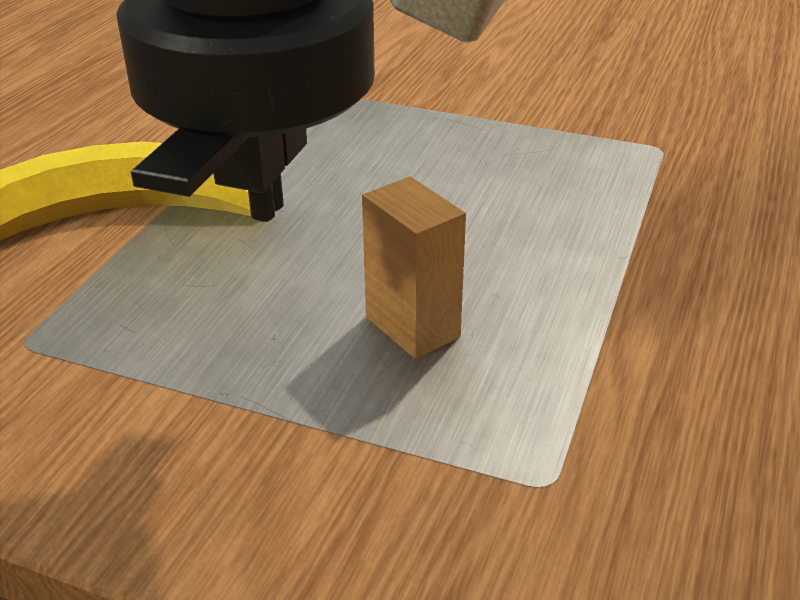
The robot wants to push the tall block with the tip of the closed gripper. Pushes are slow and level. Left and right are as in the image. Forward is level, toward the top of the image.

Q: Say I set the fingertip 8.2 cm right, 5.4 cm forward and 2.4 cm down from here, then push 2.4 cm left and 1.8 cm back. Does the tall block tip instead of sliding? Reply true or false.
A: true
